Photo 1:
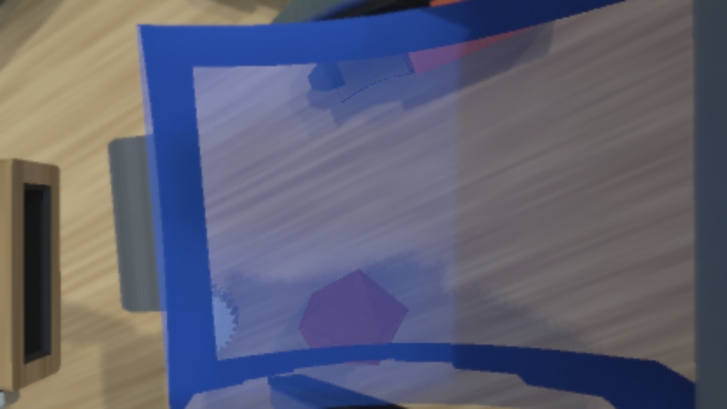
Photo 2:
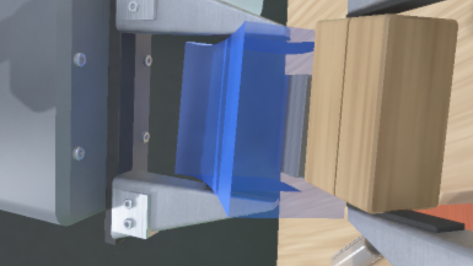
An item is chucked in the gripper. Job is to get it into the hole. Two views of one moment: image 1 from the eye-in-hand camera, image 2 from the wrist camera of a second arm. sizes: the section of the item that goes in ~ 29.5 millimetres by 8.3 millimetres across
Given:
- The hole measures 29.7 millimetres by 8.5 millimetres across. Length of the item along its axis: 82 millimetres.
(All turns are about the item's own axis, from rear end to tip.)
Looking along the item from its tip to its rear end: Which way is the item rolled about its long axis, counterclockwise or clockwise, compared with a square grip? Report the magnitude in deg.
3° clockwise
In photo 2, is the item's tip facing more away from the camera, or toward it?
toward
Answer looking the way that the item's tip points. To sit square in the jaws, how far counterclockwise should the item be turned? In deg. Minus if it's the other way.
-3
